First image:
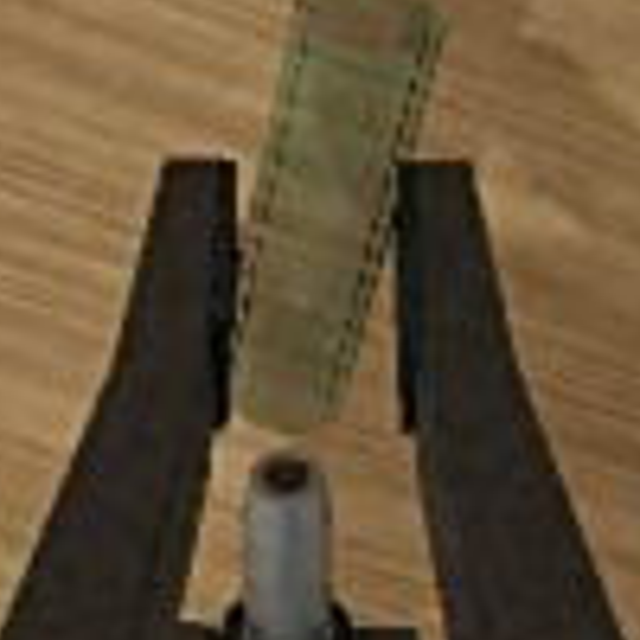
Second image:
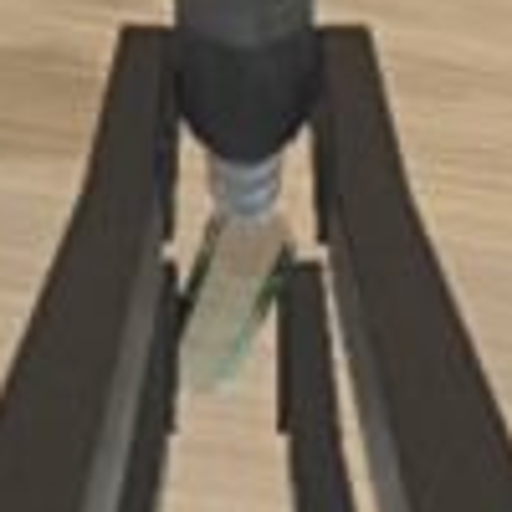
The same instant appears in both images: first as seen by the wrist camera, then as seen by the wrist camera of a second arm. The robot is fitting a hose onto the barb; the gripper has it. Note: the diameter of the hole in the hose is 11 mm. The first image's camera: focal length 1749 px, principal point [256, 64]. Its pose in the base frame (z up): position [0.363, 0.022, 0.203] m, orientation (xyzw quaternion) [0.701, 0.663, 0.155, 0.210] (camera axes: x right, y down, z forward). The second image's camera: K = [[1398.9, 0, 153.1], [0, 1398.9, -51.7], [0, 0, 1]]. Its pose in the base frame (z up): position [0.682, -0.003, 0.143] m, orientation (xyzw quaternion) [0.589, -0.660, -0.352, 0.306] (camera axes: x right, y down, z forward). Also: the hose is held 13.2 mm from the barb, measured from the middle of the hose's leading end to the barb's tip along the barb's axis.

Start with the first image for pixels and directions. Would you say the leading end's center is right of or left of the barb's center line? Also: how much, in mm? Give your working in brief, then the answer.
Leading end at [279, 387], barb at [287, 475]
Gap along the axis ≈ 13.2 mm
Pushed straight on, it lands at [279, 476]
Its miss has a component of 7.5 px left
Scale that way ≈ 9.11 px/mm
Offset = 7.5 / 9.11 = 0.8 mm
Final answer: 0.8 mm left
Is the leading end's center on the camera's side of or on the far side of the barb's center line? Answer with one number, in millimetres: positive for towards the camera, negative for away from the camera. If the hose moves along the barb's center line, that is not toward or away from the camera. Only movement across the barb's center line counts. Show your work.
The first image: leading end at [279, 387], barb at [287, 475]
The second image: leading end at [250, 241], barb at [244, 200]
Let g be the gap along the axis, d the offset away from the first image's camera, and s the offset to the right in the first image
s ≈ -0.8 mm
In the first image it looks 9.1 mm out along the axis: 0.7 g + 0.72 d = 9.1
In the second image it looks 6.1 mm out along the axis: 0.45 g - 0.89 d - 0.02 s = 6.1
Solving: g = 13.2 mm, d = -0.2 mm
Final answer: 0.2
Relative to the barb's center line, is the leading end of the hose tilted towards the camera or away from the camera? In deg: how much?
1 degree away
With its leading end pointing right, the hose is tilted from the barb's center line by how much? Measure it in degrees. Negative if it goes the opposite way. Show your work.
Leading end at [279, 387]
30 mm back along its center line: [334, 162]
If it were straight, that would be at [279, 156]
The difference has a component of 55.7 px right
At about 10.37 px/mm, that's 55.7 / 10.37 = 5.4 mm
Its rear end leans asin(5.4 / 30) = 10° that way, so its leading end points left
Final answer: -10
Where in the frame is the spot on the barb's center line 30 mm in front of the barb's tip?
[287, 262]
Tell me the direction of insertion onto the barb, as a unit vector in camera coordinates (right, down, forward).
[0.01, 0.84, 0.54]
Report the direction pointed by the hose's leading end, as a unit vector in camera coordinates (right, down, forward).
[-0.17, 0.82, 0.54]
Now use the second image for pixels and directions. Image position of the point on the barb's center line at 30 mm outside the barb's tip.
[245, 286]
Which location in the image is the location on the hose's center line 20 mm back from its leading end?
[227, 294]
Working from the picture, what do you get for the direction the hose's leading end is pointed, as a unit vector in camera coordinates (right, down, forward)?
[0.13, -0.60, -0.79]
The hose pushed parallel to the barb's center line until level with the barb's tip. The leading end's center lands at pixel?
[250, 201]
